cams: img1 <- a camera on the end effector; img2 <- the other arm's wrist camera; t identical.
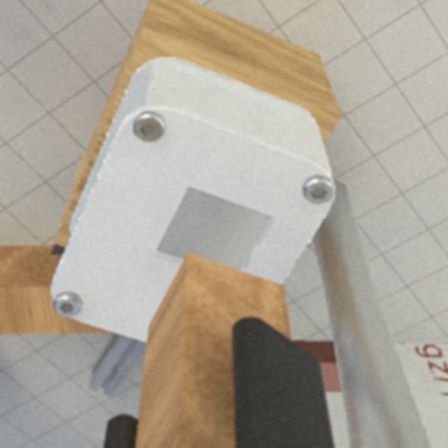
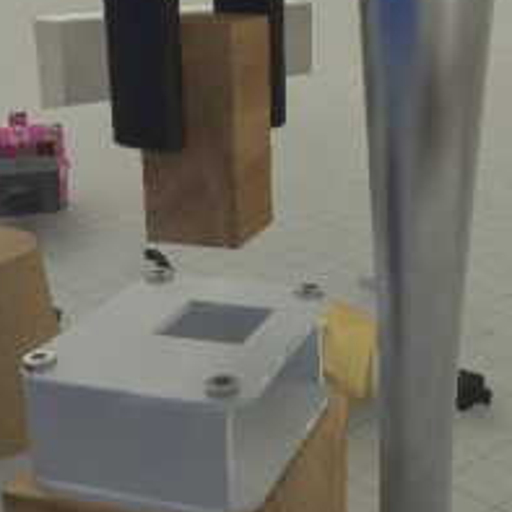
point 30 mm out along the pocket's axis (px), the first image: (213, 342)
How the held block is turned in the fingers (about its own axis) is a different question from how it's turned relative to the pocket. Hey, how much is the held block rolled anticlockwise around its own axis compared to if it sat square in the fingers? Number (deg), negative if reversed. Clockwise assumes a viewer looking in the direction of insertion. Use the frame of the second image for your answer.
19
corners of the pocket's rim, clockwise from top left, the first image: (188, 186), (276, 217), (236, 284), (152, 255)
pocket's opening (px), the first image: (213, 237)
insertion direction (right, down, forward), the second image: [0.02, 0.96, 0.29]
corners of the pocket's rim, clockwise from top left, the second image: (148, 333), (190, 299), (275, 309), (241, 345)
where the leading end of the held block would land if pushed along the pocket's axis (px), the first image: (214, 237)
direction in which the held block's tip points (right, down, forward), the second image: [0.02, 0.96, 0.28]
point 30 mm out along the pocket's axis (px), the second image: (208, 189)
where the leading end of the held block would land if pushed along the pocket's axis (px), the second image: (215, 321)
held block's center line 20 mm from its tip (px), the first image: (215, 391)
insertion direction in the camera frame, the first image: [0.00, -0.44, 0.90]
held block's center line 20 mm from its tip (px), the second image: (207, 140)
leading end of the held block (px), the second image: (211, 232)
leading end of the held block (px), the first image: (215, 305)
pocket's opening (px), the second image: (214, 321)
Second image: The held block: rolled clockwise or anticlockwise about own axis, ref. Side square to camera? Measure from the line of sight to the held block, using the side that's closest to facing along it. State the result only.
clockwise
